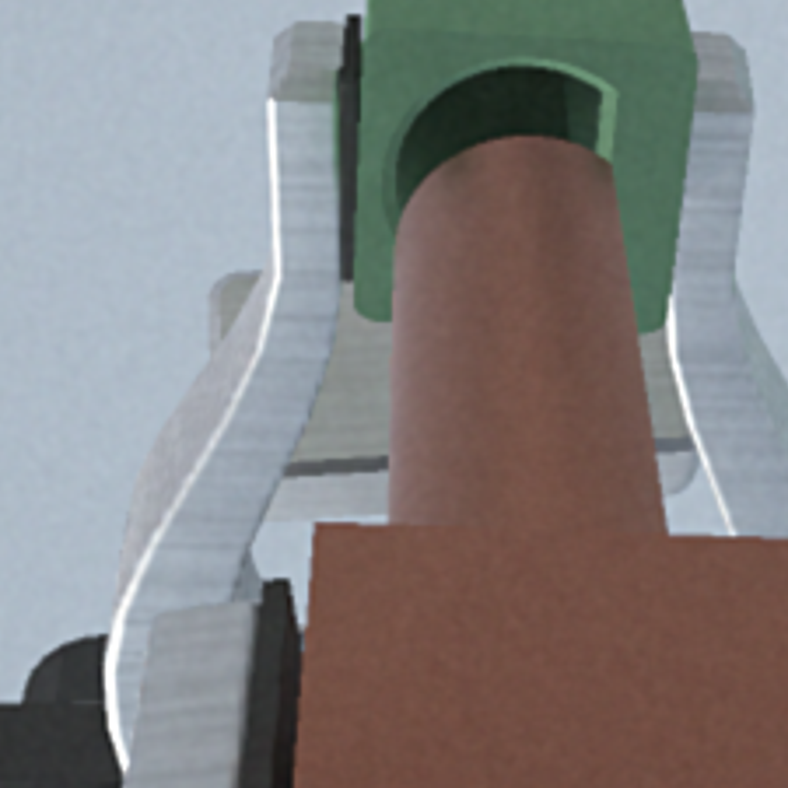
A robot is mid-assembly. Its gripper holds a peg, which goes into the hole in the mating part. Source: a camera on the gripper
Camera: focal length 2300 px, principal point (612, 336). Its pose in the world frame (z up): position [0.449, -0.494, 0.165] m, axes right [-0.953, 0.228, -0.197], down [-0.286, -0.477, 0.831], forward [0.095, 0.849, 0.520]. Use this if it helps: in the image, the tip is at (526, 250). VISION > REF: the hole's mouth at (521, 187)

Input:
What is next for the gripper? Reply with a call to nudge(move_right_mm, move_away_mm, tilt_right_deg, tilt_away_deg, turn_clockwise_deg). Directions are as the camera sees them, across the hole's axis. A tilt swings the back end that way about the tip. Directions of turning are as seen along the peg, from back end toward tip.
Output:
nudge(0.0, 0.0, 0, 0, 0)
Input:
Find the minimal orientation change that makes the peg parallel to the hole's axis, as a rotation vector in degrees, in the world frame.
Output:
[0, 0, 0]
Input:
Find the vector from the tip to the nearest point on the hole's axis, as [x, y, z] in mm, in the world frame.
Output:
[0.0, 0.0, 0.0]
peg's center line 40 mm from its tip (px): (557, 652)
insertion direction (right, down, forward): [-0.06, -0.51, 0.86]
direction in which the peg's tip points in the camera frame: [-0.07, -0.51, 0.86]
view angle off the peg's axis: 28°
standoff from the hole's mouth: 8.7 mm
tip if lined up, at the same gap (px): (526, 250)
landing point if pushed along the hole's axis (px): (522, 186)
